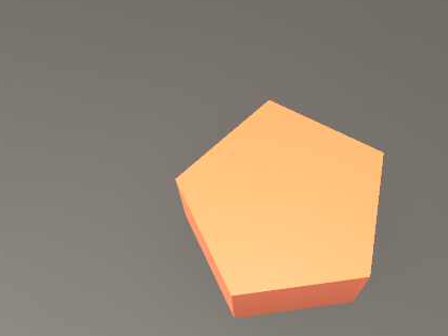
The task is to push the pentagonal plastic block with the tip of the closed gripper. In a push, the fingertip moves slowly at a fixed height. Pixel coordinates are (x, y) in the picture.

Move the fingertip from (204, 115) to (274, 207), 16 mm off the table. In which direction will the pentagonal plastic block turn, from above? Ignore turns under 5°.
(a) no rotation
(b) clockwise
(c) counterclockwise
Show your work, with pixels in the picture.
In the picture, it goes mostly down.
The center of mass is at (283, 216).
The push's line passes through the center of mass.
Pushing down, through the center of mass, slides it with almost no turn.
Answer: a
